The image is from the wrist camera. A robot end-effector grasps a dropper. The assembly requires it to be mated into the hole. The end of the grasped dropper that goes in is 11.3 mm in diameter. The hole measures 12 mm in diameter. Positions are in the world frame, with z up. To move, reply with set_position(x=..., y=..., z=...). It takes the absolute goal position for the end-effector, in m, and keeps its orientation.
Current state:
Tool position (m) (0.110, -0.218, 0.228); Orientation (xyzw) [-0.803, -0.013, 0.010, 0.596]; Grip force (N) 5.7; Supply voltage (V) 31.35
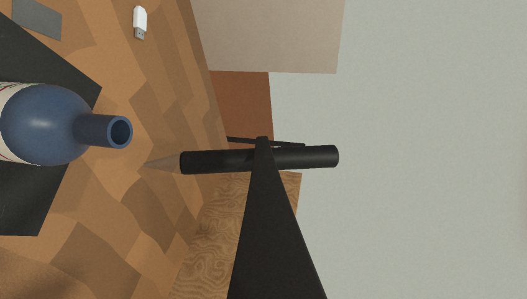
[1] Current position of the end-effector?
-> (0.110, -0.218, 0.228)
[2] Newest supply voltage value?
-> 31.35 V
